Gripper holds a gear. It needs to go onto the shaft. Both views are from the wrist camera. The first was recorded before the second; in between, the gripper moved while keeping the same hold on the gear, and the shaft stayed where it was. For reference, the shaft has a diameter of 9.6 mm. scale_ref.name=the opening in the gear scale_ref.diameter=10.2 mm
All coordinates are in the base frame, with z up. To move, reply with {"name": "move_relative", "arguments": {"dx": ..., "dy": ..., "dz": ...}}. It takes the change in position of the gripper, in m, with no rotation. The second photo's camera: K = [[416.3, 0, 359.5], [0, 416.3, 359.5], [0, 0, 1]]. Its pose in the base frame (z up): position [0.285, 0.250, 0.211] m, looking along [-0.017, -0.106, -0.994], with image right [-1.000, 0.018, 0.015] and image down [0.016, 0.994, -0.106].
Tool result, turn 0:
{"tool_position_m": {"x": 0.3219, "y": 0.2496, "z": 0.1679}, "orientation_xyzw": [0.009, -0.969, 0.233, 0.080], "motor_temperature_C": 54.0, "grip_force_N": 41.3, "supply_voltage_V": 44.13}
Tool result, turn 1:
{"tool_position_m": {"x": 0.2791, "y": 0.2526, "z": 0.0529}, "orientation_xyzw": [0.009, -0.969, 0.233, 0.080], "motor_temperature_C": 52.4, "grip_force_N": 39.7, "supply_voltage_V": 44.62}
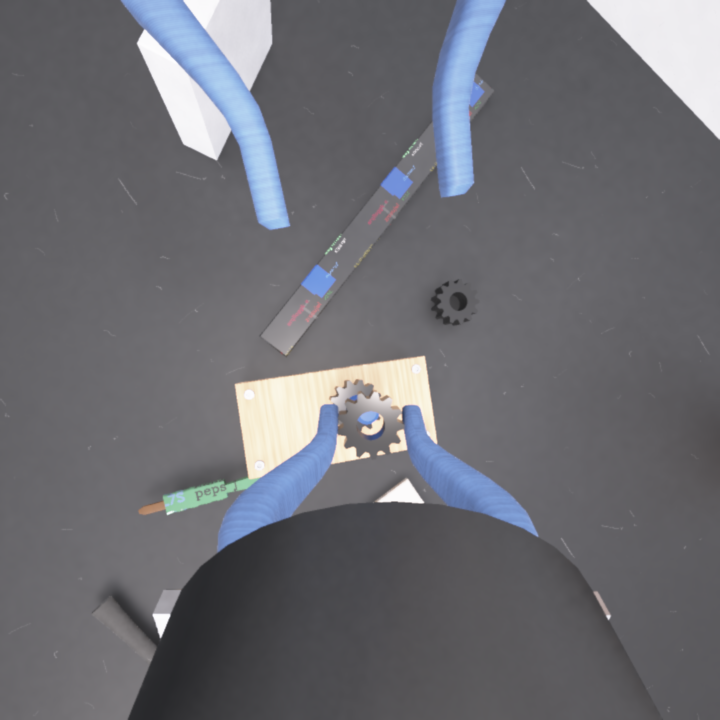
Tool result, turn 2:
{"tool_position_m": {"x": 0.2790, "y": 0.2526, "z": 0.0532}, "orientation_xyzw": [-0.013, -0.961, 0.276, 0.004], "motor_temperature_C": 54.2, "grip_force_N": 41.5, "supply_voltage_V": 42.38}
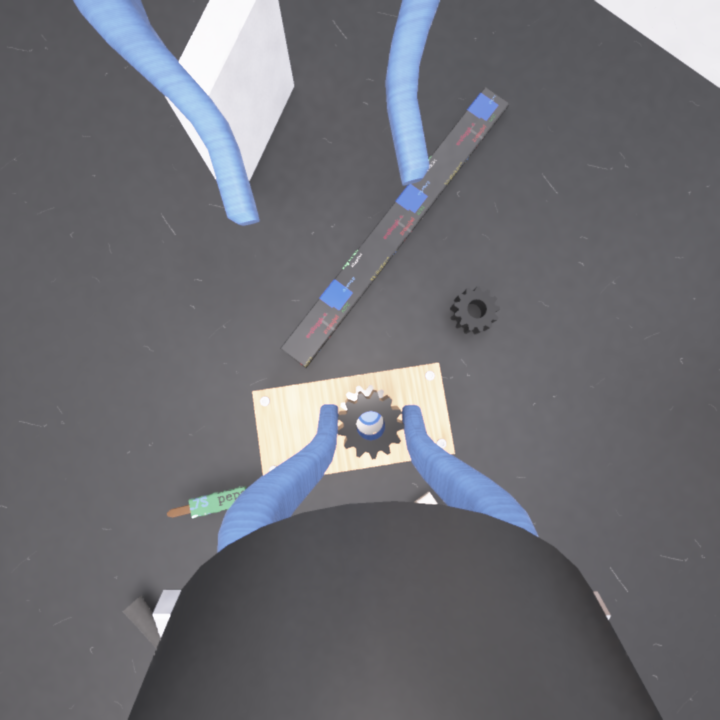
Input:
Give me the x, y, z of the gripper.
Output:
{"x": 0.2790, "y": 0.2526, "z": 0.0532}
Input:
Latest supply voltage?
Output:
42.38 V
